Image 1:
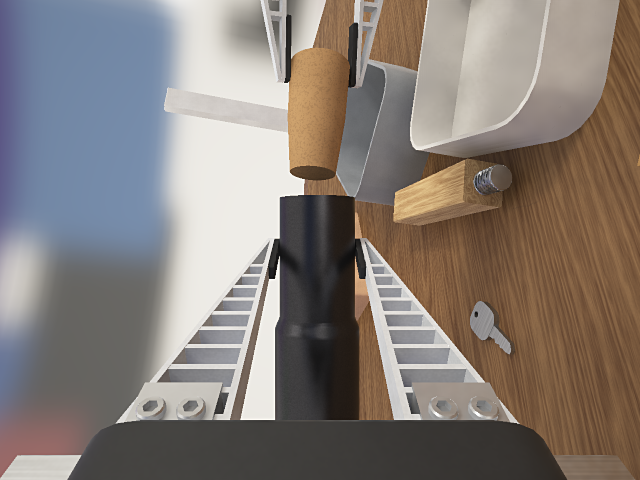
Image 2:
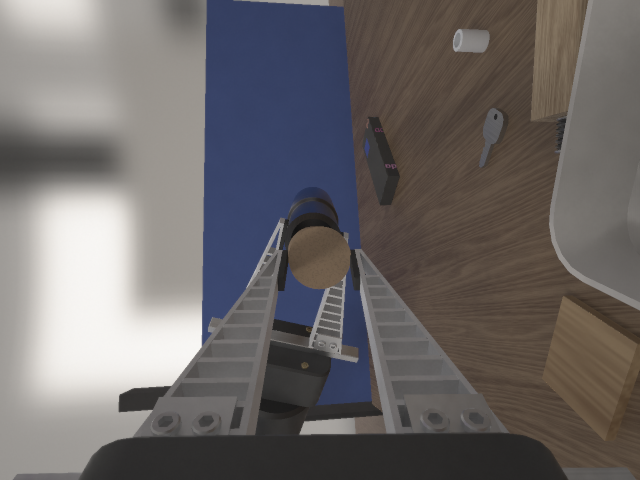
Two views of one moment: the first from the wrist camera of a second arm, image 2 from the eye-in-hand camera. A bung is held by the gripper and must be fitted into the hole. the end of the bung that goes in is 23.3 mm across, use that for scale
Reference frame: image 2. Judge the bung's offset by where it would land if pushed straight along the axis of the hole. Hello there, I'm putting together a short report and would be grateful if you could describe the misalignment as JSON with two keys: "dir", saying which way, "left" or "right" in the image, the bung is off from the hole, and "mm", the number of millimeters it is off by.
{"dir": "left", "mm": 2}
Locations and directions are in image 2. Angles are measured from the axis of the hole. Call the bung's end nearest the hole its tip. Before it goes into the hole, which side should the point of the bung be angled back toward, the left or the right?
It should be angled back toward the right.
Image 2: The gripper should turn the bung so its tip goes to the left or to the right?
So the tip goes to the right.
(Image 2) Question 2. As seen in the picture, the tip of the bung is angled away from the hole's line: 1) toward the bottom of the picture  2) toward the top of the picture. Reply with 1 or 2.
1
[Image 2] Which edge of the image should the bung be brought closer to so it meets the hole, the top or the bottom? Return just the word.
top
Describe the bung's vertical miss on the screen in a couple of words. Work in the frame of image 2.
Too far down
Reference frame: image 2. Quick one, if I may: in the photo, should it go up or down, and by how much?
Up, 2 mm
